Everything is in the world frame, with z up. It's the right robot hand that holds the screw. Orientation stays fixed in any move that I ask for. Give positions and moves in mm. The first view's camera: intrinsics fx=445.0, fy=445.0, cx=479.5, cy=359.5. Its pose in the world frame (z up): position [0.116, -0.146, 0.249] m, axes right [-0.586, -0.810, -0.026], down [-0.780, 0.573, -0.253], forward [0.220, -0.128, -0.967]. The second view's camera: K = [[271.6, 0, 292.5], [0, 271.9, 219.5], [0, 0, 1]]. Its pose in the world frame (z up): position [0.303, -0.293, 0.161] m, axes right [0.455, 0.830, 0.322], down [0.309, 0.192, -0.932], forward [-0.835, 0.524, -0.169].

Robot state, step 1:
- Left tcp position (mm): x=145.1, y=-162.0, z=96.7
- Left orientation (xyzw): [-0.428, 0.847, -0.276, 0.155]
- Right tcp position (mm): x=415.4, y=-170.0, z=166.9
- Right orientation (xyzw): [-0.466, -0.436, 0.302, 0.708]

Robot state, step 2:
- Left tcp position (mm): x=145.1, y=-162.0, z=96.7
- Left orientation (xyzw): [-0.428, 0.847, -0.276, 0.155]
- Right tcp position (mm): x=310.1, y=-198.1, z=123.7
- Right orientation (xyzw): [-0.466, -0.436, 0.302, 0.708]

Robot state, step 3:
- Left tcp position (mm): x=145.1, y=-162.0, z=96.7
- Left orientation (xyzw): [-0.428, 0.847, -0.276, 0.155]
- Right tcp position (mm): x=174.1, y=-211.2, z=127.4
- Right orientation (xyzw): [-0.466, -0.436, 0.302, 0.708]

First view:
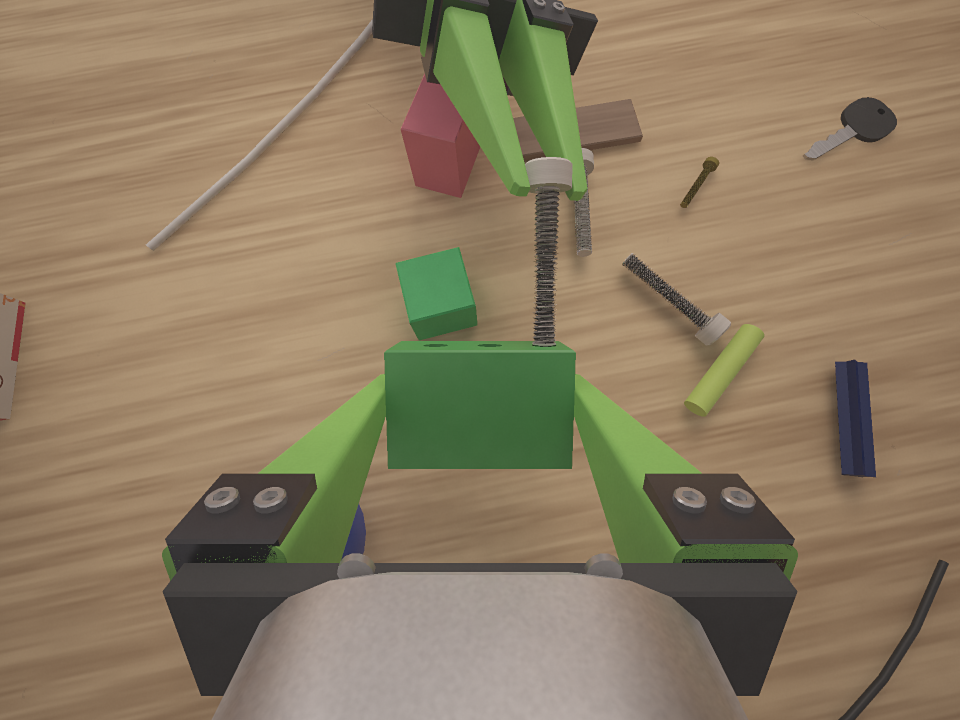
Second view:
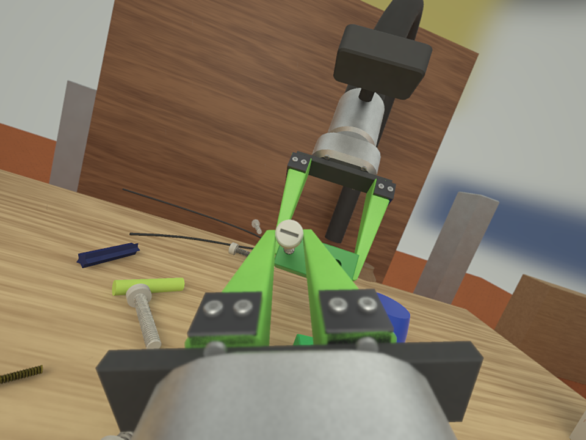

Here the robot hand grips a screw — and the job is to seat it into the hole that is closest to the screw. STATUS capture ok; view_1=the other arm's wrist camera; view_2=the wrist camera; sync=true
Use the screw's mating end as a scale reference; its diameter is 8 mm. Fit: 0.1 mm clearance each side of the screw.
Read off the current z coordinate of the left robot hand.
96.7 mm
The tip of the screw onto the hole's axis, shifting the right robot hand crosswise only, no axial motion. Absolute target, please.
x=174.1, y=-211.2, z=127.3
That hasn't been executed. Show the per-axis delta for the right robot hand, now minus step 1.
x=-241.3, y=-41.2, z=-39.5
